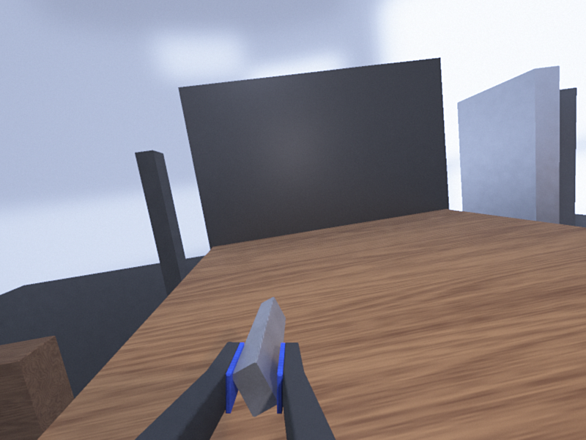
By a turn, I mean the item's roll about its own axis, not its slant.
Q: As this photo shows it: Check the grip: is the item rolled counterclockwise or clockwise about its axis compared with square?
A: counterclockwise
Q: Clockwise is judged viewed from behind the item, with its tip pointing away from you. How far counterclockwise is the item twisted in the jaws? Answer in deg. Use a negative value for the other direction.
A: 29.0
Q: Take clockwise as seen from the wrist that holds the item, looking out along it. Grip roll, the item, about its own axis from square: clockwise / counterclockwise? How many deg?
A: 29.0 degrees counterclockwise
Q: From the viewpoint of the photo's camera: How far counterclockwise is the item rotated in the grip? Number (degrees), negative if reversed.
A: 29.0
